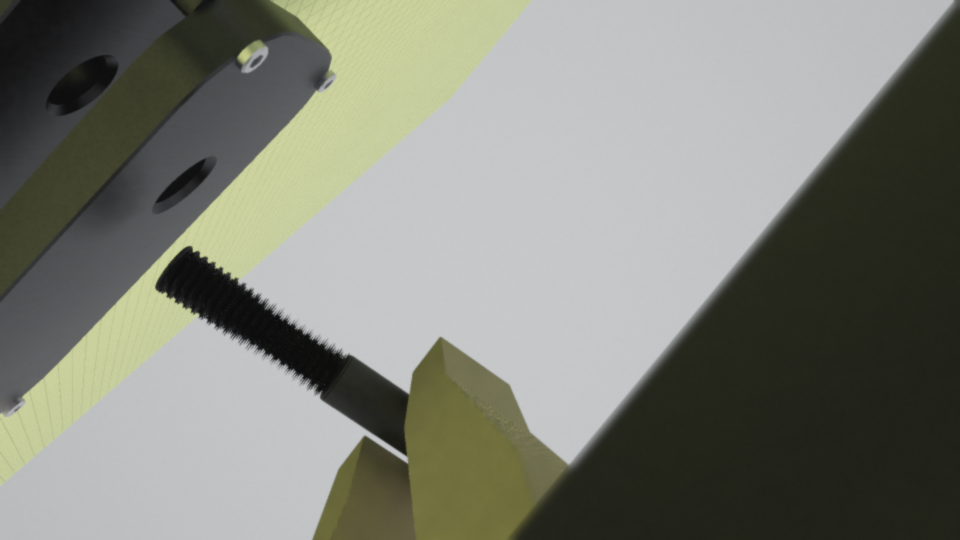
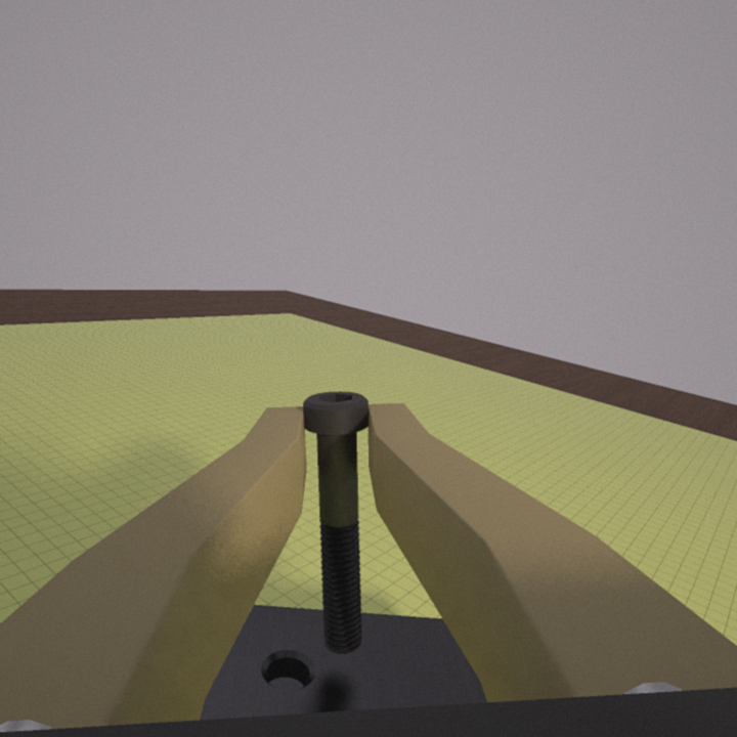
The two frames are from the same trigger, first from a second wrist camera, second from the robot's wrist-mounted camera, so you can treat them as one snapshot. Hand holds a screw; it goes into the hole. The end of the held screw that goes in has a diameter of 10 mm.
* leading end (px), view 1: (172, 267)
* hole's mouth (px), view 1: (185, 185)
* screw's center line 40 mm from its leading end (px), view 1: (361, 394)
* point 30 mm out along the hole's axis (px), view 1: (314, 311)
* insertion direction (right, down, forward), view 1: [-0.69, -0.71, -0.12]
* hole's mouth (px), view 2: (288, 669)
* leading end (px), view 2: (343, 642)
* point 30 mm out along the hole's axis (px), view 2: (302, 565)
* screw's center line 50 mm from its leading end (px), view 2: (337, 457)
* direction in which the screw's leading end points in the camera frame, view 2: [0.02, 0.98, 0.19]
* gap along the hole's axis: 0.73 cm
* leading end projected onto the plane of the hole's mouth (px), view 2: (339, 665)
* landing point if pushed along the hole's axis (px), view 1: (141, 237)
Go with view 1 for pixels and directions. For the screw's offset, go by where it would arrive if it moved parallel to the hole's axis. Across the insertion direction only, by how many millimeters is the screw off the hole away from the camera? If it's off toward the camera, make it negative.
+7.1 mm
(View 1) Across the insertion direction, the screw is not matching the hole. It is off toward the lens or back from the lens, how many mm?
Back from the lens, 7.1 mm.
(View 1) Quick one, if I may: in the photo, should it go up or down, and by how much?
Up, 11.3 mm
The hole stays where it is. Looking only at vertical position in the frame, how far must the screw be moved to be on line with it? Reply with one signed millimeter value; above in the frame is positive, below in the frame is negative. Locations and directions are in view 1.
+11.3 mm
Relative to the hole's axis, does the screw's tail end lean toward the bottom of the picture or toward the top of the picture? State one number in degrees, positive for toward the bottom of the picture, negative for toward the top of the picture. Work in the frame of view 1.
-10
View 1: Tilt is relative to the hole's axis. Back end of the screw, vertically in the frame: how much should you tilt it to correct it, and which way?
10°, down
